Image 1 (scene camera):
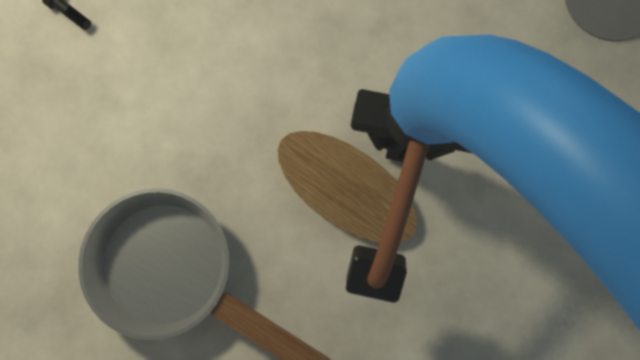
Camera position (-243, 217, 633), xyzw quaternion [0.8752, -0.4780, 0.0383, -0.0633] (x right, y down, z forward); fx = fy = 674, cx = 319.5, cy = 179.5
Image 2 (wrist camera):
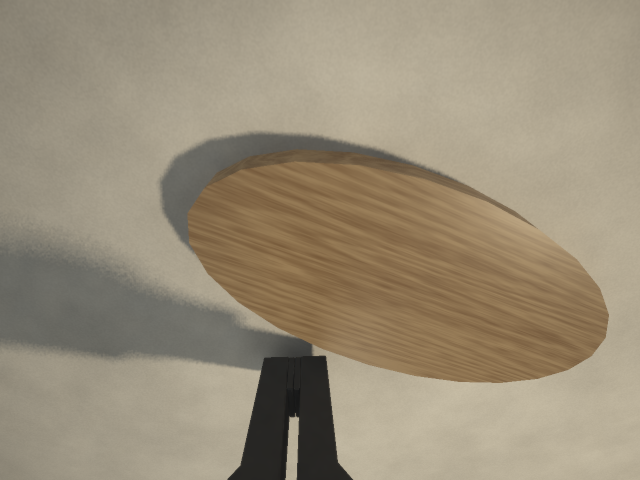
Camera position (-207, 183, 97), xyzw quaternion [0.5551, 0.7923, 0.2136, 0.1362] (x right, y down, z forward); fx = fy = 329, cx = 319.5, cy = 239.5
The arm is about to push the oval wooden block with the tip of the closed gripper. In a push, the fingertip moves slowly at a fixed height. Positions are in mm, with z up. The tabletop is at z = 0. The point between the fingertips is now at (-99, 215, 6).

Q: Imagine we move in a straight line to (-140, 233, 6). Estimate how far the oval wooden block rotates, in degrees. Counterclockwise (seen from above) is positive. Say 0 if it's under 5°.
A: 0
